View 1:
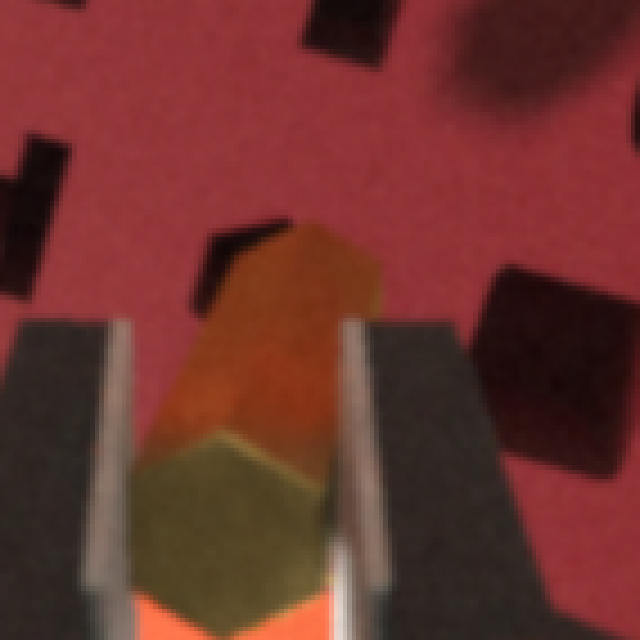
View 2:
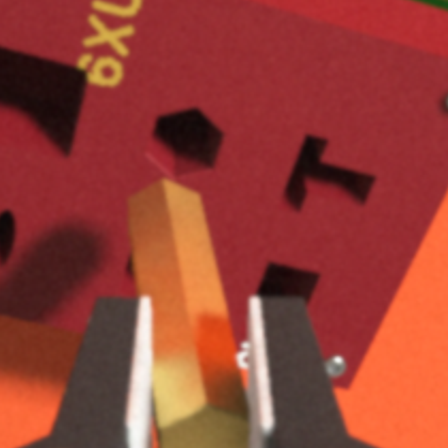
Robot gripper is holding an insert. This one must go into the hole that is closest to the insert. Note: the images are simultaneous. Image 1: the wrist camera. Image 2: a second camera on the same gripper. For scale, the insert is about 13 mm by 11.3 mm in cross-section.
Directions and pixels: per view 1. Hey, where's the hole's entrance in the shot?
(266, 289)

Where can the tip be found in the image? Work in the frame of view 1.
(310, 298)

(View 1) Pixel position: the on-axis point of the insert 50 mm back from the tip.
(228, 524)

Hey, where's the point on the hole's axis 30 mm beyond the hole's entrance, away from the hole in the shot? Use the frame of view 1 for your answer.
(257, 404)

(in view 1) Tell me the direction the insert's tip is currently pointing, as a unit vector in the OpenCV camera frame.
[0.13, -0.34, 0.93]

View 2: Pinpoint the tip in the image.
(163, 213)

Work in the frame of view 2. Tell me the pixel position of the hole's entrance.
(184, 144)

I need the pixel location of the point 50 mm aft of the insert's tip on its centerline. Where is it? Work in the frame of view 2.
(202, 428)

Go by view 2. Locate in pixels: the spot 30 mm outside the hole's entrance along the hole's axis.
(189, 236)

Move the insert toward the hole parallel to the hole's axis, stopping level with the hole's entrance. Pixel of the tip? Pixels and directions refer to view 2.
(163, 166)

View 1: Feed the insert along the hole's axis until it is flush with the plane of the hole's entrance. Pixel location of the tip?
(310, 244)

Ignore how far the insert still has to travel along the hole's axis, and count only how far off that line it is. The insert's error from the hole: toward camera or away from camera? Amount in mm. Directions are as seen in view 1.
Toward camera, 4.1 mm.

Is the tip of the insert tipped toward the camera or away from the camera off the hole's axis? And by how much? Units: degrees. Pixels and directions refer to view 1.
away, 1 degree

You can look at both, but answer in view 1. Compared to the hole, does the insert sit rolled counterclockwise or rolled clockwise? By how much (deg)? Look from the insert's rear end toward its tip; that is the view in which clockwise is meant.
counterclockwise, 16 degrees

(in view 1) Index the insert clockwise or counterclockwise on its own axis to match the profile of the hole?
clockwise

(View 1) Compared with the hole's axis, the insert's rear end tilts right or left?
left
